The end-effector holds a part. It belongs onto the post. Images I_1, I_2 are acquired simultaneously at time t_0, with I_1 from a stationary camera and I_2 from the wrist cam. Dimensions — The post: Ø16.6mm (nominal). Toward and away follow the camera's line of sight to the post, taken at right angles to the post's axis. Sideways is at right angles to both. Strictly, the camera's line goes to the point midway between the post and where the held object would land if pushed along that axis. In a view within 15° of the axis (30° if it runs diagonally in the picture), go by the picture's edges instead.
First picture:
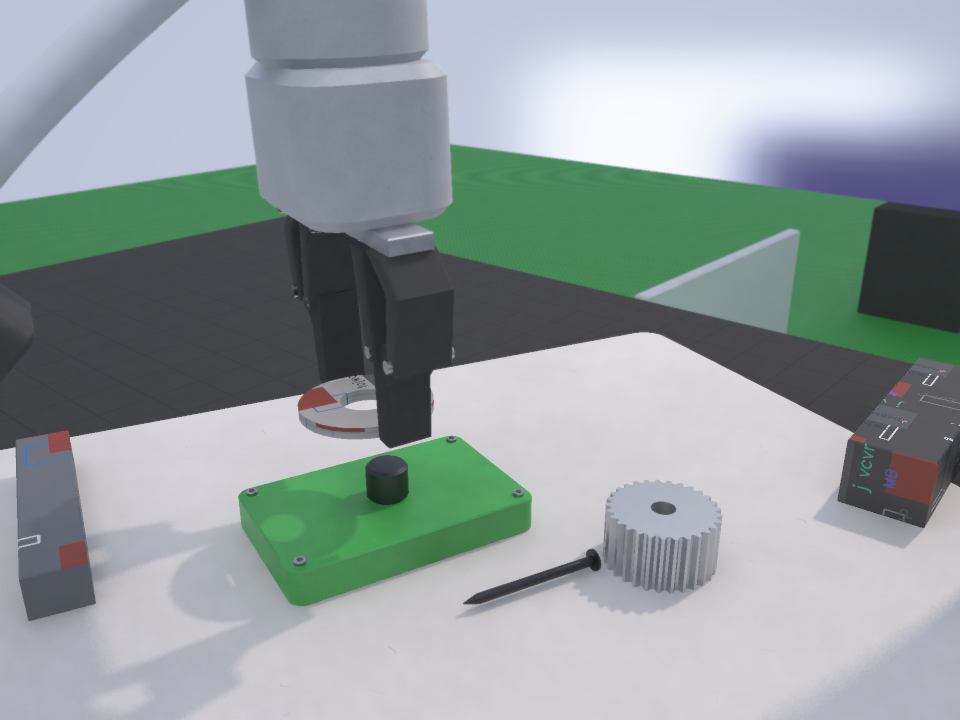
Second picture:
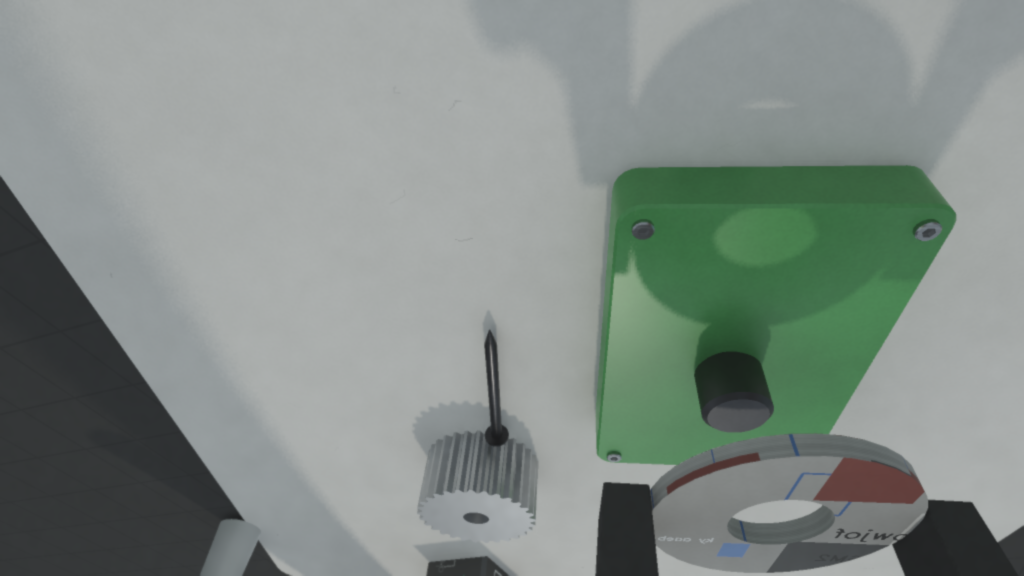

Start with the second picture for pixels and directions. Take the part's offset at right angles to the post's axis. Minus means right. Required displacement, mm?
2.8 mm
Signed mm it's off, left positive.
-2.8 mm
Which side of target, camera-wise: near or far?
Near.
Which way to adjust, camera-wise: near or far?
Far.
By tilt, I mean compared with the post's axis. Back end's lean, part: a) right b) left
a
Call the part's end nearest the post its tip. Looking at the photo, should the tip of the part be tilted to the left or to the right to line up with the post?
To the right.
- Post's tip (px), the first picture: (386, 463)
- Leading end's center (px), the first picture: (367, 410)
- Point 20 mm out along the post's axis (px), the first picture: (384, 417)
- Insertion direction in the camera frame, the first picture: [0.00, 0.93, 0.37]
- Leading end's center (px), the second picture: (773, 501)
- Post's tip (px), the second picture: (738, 416)
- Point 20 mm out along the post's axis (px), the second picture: (757, 496)
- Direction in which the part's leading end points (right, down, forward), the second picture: [0.05, -0.69, 0.72]
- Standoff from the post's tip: 24.2 mm
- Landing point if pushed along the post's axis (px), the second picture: (747, 400)
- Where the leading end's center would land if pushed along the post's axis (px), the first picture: (370, 467)
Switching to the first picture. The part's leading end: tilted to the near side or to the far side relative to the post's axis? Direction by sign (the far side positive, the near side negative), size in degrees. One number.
-1
